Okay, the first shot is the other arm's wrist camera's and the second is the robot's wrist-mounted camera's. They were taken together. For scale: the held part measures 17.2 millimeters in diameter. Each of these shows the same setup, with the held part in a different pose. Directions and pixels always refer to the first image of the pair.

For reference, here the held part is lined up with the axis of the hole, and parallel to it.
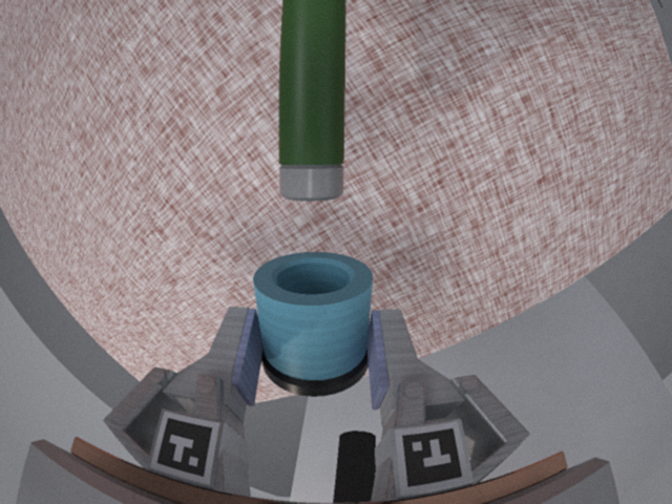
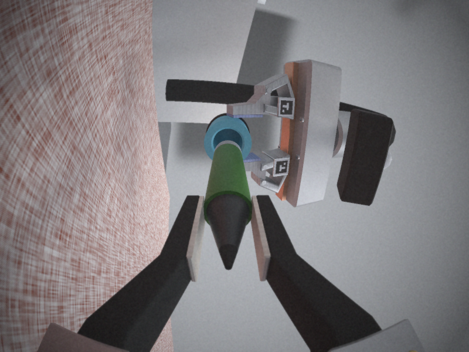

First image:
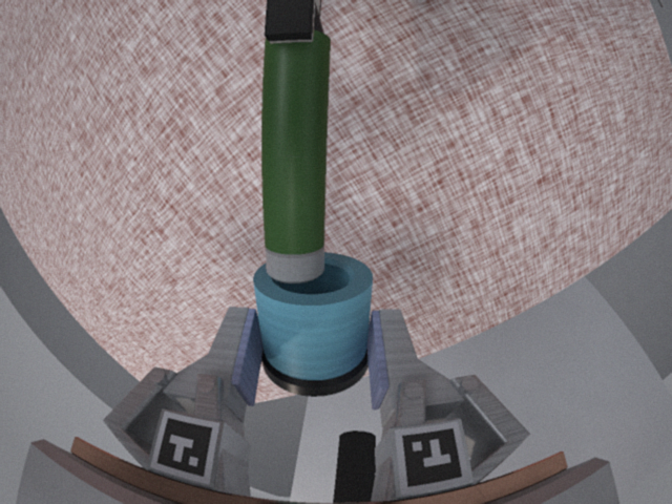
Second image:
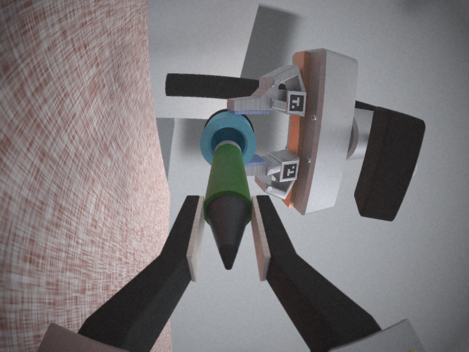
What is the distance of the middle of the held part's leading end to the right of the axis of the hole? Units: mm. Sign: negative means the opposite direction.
-5.2
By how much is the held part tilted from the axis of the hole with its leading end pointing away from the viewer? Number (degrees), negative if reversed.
1
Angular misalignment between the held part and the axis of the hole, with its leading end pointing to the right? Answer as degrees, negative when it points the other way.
-1
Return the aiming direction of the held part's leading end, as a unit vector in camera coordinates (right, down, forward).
[-0.03, 0.92, 0.38]
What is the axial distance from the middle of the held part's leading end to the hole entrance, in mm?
0.7

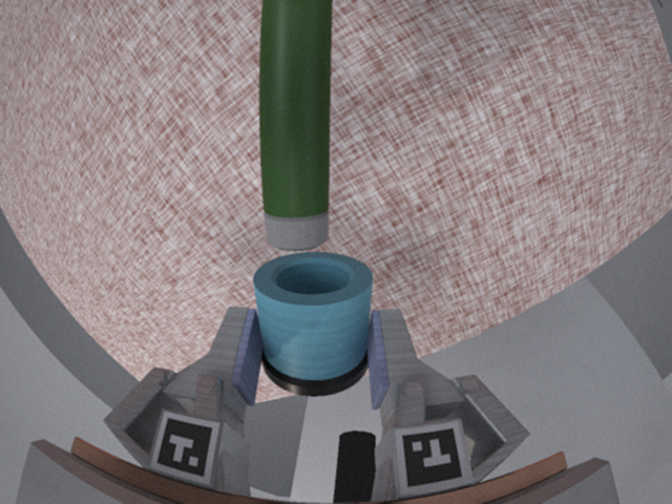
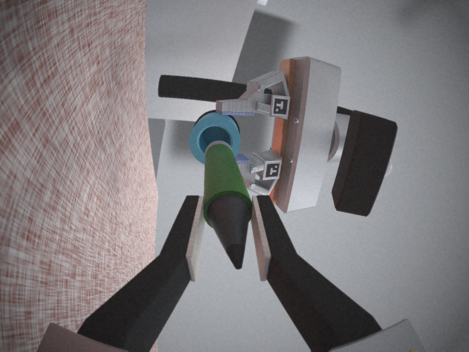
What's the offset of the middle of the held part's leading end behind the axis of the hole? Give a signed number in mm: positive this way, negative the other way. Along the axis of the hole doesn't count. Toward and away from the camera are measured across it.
-2.7
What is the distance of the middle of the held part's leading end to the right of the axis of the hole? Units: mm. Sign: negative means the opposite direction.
-4.1
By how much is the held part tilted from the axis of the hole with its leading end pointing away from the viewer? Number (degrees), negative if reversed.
4
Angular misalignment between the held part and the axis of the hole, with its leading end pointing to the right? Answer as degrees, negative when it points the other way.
0
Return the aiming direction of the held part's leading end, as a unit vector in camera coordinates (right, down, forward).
[-0.02, 0.90, 0.43]
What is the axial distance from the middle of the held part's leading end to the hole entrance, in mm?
11.8
